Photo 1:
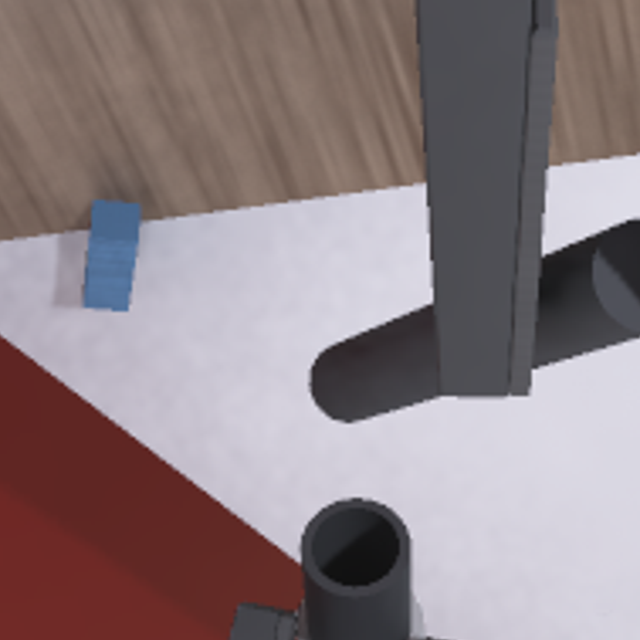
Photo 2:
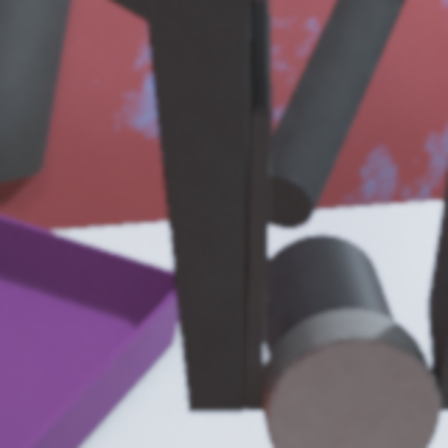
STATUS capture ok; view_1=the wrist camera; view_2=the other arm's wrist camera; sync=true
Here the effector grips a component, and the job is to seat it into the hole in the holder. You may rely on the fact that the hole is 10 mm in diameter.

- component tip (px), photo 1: (347, 382)
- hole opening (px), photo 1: (355, 546)
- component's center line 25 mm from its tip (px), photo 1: (427, 353)
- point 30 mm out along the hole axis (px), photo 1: (348, 407)
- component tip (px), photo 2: (279, 203)
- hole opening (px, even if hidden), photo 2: (317, 291)
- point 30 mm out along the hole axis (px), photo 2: (285, 177)
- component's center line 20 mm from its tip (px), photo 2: (328, 94)
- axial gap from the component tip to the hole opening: 30 mm
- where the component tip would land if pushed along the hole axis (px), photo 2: (310, 318)
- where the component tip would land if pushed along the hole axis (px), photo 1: (354, 522)
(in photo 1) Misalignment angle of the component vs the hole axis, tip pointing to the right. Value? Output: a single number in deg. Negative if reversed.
-17
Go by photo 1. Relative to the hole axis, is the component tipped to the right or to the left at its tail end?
right
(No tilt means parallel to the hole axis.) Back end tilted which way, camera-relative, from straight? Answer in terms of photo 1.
Toward the camera.
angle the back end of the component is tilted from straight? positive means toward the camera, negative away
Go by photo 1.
+27°
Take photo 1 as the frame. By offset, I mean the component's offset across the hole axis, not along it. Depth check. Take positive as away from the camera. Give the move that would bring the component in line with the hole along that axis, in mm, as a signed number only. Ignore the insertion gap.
-3
